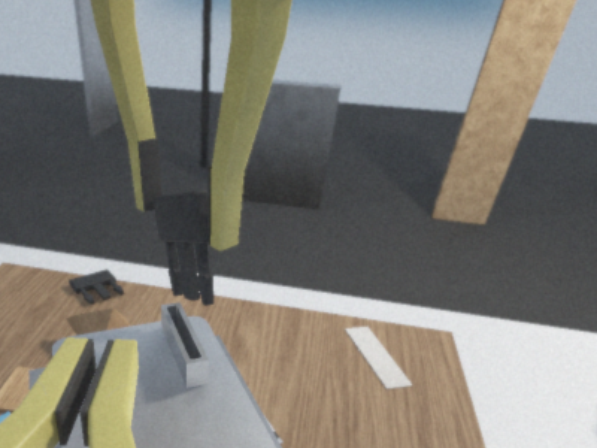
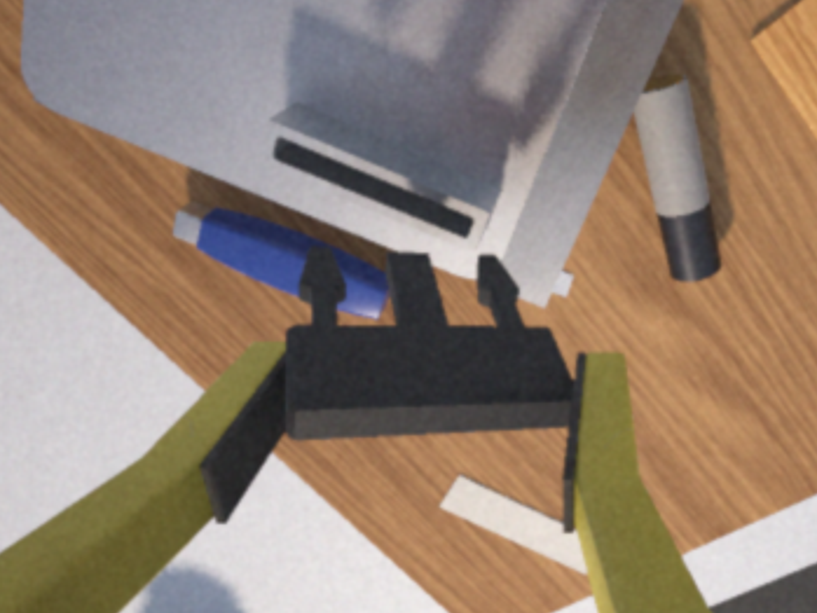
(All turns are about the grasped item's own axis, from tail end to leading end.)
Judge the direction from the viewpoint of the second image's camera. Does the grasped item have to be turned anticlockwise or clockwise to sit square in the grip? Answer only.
Anticlockwise
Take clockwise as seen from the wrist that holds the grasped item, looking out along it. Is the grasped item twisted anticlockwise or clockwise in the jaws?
Clockwise
